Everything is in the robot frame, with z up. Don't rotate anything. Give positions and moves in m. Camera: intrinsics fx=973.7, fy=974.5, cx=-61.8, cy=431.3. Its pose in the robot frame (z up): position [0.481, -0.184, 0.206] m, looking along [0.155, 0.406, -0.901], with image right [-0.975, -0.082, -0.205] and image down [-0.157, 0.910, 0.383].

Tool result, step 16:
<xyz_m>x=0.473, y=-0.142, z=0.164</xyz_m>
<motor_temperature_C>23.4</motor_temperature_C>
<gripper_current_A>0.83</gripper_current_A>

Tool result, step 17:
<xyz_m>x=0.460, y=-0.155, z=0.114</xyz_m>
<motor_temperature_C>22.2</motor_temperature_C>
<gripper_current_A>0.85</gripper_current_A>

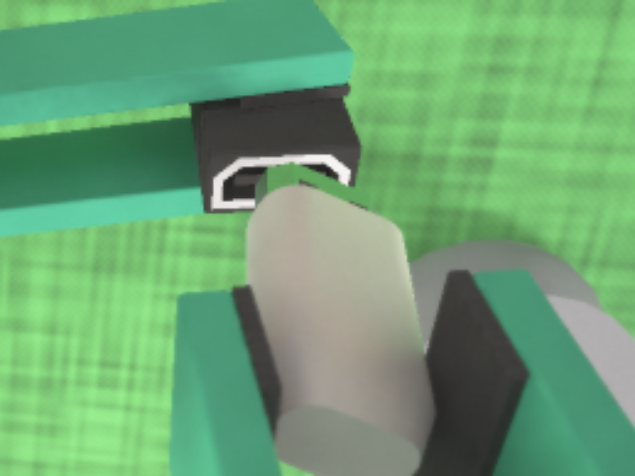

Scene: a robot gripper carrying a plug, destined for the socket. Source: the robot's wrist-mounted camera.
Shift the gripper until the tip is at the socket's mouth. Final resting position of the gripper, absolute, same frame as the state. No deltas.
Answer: x=0.463, y=-0.154, z=0.102
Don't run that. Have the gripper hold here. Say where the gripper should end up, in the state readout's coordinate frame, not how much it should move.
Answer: x=0.460, y=-0.155, z=0.114
